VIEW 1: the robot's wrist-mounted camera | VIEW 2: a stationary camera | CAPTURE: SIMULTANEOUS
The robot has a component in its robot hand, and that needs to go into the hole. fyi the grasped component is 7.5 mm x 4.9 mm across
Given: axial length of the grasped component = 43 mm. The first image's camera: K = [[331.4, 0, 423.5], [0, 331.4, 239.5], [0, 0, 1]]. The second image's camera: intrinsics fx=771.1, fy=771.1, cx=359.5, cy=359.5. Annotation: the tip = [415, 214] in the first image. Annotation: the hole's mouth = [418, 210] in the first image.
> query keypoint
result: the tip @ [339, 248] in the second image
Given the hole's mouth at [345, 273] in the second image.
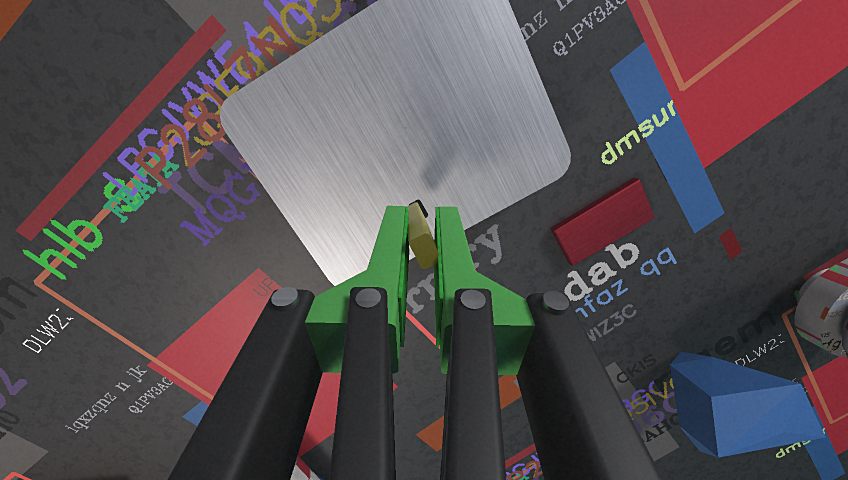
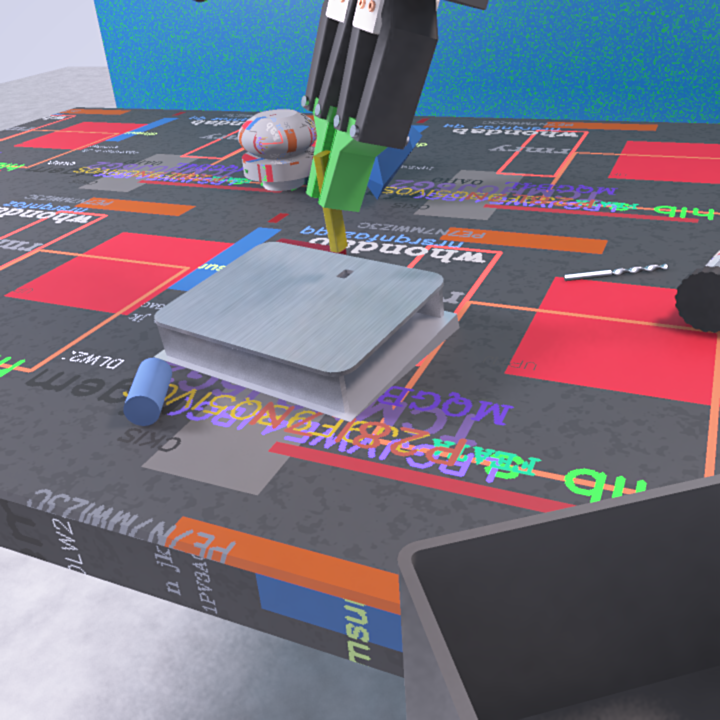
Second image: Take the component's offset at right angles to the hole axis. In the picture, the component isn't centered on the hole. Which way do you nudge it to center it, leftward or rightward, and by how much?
Rightward, 0.9 mm
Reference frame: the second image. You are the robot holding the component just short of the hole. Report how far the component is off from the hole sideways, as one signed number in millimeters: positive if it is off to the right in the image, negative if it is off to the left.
-0.9 mm
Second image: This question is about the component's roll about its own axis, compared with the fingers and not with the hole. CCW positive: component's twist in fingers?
+26.8°
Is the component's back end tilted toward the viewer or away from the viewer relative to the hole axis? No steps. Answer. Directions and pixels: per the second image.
Away
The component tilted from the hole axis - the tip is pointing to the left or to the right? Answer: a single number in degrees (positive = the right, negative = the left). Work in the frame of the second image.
1.5
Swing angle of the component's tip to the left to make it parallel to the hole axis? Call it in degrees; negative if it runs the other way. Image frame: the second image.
1.5
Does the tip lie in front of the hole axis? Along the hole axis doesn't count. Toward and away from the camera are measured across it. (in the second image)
Yes
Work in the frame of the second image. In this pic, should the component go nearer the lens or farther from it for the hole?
Farther
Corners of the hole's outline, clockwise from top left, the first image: [407, 205], [419, 198], [429, 216], [417, 222]
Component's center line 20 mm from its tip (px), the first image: [418, 227]
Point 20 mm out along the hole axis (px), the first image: [419, 222]
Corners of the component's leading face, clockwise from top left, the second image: [329, 251], [340, 244], [348, 245], [338, 252]
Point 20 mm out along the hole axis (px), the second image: [339, 233]
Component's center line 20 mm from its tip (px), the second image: [331, 206]
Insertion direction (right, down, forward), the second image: [0.12, 0.82, 0.55]
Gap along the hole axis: 13.7 mm
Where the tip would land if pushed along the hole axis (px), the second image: [343, 275]
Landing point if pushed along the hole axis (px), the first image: [415, 207]
